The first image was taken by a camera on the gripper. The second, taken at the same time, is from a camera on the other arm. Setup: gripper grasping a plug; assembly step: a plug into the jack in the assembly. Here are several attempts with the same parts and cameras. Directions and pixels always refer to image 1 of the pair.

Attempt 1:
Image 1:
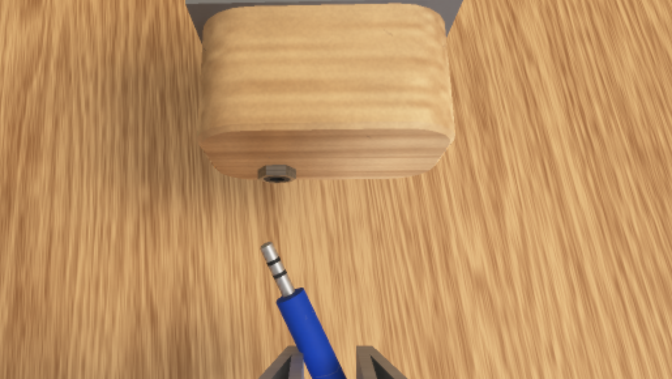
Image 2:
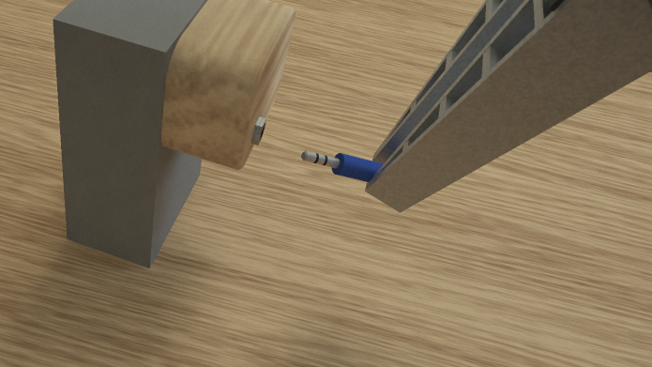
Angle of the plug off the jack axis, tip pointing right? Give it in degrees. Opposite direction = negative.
-26.3
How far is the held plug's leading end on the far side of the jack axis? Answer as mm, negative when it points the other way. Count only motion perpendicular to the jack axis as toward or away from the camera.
+2.2
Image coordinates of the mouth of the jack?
x=277, y=179
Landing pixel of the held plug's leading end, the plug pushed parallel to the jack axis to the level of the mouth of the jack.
x=266, y=181

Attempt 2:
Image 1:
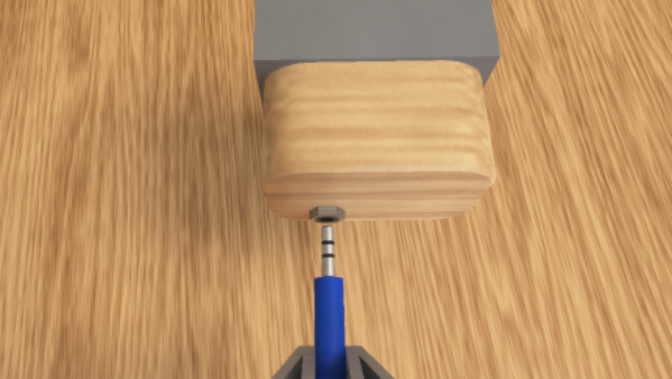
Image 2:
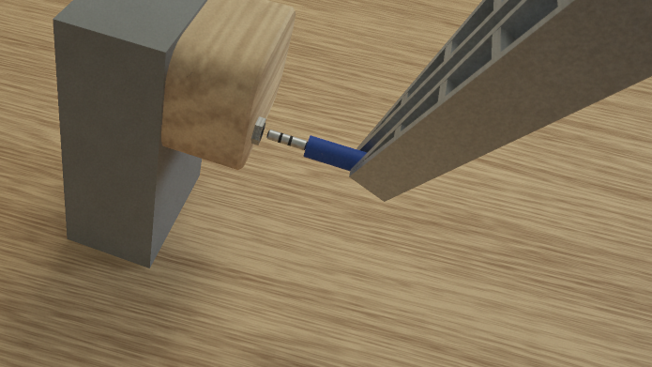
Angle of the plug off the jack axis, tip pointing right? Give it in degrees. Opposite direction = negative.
0.0
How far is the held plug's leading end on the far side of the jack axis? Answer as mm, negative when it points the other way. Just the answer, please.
0.0
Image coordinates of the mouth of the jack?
x=327, y=219
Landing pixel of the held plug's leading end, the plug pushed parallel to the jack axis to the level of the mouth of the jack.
x=327, y=219
